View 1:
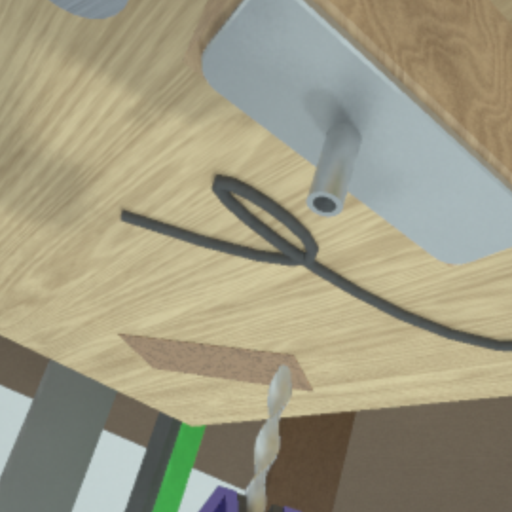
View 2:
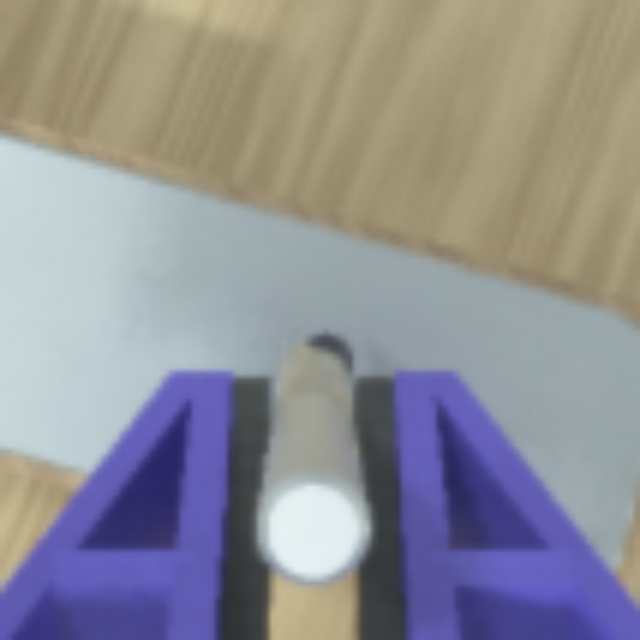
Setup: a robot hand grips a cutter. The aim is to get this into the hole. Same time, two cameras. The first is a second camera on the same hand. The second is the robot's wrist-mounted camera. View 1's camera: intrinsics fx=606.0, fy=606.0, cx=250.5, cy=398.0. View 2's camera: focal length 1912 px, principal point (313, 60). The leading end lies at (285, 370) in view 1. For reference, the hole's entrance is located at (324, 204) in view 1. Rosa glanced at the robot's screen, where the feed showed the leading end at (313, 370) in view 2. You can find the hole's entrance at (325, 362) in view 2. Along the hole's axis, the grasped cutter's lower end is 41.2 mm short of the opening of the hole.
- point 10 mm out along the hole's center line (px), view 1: (313, 241)
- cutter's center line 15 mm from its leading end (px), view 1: (269, 437)
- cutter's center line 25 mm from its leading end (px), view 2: (313, 413)
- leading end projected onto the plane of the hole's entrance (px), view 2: (305, 362)
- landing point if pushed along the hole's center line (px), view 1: (331, 208)
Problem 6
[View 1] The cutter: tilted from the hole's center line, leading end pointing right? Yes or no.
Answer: no
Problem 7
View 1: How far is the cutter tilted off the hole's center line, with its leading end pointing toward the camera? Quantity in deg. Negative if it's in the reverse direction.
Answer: -5
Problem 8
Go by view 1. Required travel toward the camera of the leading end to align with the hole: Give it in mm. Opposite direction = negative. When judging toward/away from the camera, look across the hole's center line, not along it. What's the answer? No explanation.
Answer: 0
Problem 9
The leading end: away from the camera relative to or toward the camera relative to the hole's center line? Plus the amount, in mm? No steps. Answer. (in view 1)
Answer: 0 mm
